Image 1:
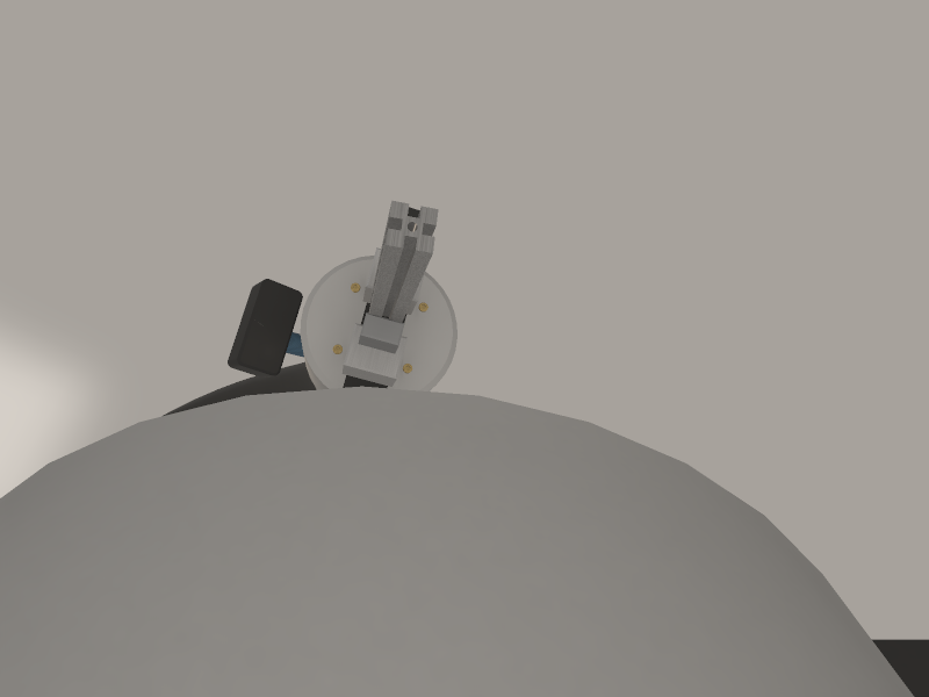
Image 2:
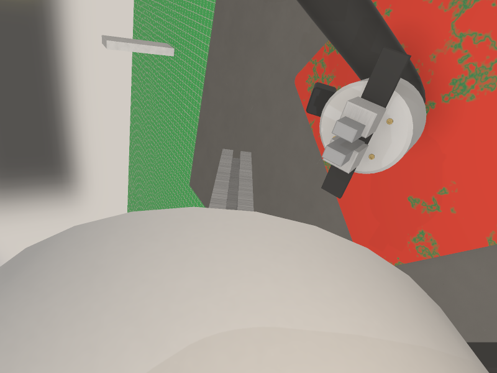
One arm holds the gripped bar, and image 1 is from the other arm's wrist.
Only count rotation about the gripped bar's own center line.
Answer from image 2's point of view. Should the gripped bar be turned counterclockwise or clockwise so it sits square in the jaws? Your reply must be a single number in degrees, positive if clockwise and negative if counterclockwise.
-7
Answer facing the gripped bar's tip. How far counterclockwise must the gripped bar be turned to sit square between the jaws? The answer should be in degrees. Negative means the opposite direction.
-7
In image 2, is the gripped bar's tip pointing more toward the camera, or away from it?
Away
